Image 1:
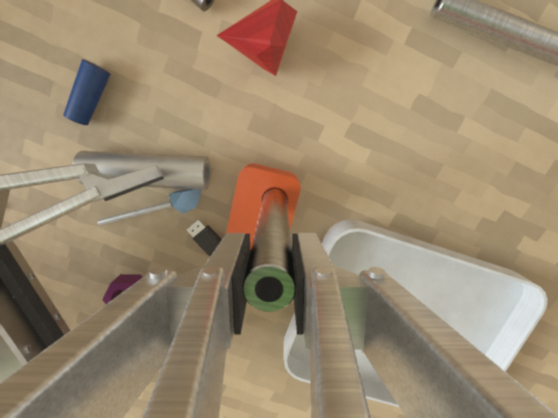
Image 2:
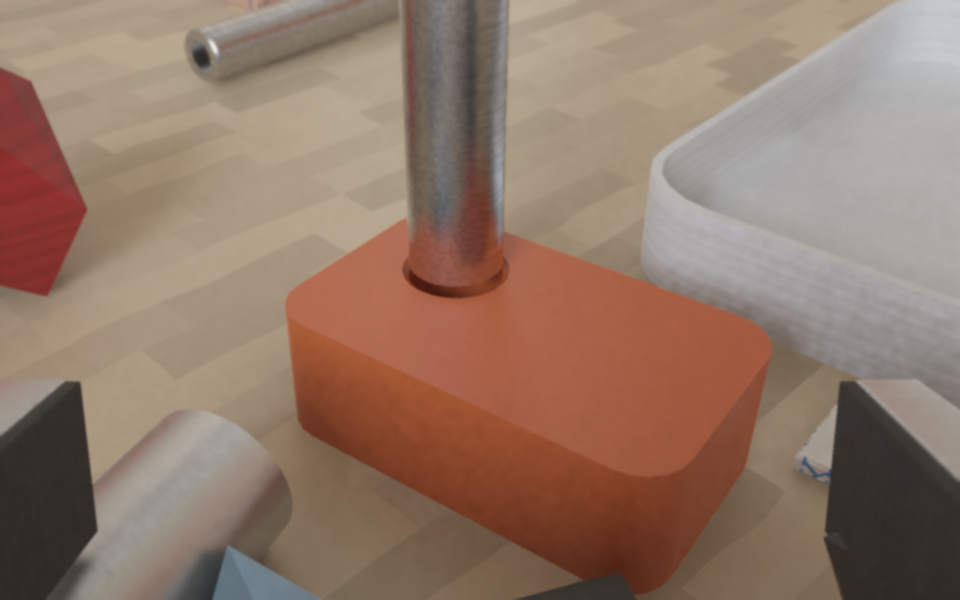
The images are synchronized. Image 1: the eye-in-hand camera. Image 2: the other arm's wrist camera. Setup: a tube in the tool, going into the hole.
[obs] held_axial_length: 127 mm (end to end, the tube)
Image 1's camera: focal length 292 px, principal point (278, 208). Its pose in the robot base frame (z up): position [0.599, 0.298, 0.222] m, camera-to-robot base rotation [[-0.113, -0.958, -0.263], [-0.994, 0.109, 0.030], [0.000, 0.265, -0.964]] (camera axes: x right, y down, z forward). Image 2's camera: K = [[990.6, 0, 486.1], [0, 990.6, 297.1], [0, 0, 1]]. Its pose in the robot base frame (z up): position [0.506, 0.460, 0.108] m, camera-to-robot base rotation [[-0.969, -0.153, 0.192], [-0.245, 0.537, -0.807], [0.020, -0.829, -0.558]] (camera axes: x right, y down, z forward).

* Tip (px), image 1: (274, 200)
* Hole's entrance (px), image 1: (274, 200)
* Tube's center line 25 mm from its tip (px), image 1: (274, 209)
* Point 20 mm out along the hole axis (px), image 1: (274, 206)
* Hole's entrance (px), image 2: (456, 268)
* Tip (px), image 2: (455, 260)
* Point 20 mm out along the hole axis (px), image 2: (456, 173)
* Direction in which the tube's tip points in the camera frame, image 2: [-0.01, 0.83, 0.56]
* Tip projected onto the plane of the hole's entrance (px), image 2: (455, 268)
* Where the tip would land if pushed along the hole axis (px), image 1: (274, 200)
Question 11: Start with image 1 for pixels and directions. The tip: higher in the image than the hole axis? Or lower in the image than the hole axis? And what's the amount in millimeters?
0.0 mm
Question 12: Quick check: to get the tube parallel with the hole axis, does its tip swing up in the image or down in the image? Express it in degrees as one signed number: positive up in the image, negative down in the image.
0
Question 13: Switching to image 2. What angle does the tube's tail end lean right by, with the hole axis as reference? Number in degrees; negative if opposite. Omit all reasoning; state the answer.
0
